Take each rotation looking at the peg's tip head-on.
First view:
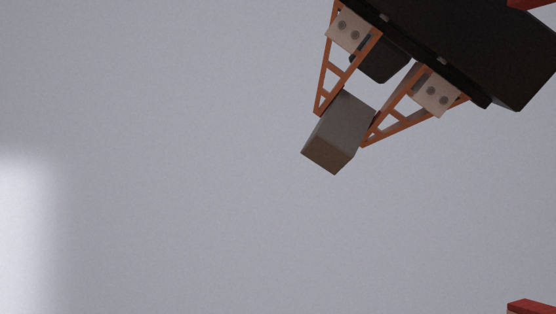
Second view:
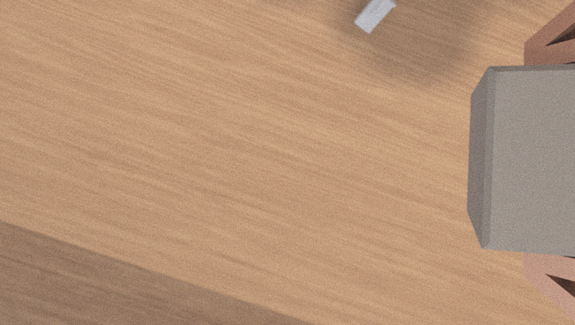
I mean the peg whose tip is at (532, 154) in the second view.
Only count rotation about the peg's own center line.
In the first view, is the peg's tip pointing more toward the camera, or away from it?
Toward
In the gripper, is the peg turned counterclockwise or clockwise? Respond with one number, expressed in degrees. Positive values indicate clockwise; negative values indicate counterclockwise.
-2
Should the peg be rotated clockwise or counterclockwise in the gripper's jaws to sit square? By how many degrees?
Clockwise, 2°
